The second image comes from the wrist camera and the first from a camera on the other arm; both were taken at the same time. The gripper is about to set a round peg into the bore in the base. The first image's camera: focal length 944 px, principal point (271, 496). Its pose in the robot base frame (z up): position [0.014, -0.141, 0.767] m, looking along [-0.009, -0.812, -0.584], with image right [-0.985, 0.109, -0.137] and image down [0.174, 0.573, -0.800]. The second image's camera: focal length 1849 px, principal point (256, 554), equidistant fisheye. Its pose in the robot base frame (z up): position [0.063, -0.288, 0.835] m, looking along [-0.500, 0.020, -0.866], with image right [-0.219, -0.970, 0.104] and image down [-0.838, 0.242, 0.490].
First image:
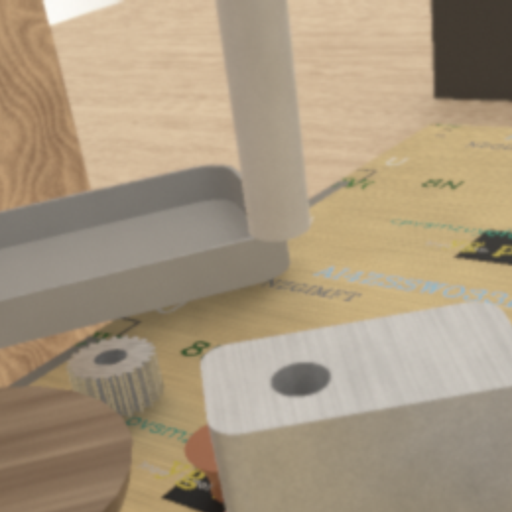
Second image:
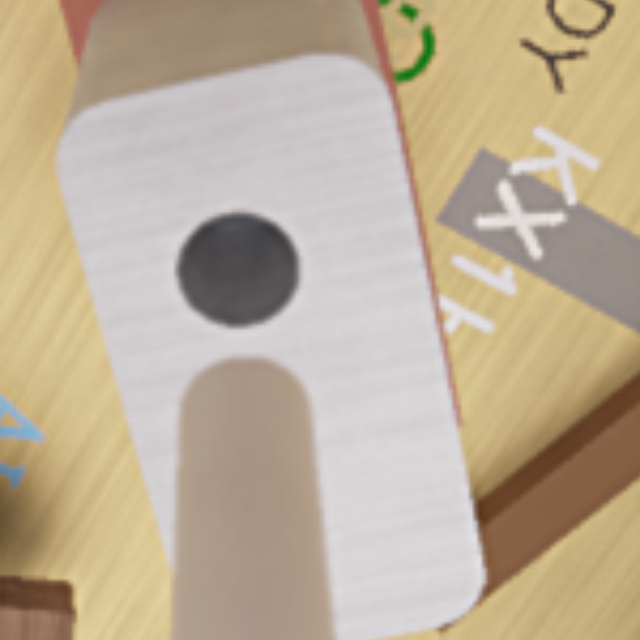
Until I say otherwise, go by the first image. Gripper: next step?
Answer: It's lined up and straight, so push it straight in.
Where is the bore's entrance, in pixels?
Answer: (300, 379)
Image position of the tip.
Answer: (280, 227)
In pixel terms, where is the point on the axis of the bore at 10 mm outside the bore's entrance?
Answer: (294, 330)
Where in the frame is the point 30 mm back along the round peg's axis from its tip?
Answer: (254, 24)
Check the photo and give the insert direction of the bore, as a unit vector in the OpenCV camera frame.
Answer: [0.13, 0.75, 0.65]
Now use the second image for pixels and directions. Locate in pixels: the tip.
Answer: (245, 416)
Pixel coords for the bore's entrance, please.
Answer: (238, 270)
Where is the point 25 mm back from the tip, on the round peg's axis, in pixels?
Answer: (251, 600)
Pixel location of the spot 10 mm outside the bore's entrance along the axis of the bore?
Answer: (239, 316)
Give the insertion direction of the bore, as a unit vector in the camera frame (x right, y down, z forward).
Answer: [-0.02, -0.51, 0.86]
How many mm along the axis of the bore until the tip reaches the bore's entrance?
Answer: 29.0 mm
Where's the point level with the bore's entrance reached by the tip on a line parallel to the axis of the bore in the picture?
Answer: (240, 268)
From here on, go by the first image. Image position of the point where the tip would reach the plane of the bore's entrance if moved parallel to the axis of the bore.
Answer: (299, 378)
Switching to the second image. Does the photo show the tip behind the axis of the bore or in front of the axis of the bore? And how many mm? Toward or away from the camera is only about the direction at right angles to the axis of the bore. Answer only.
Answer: In front, 0.2 mm
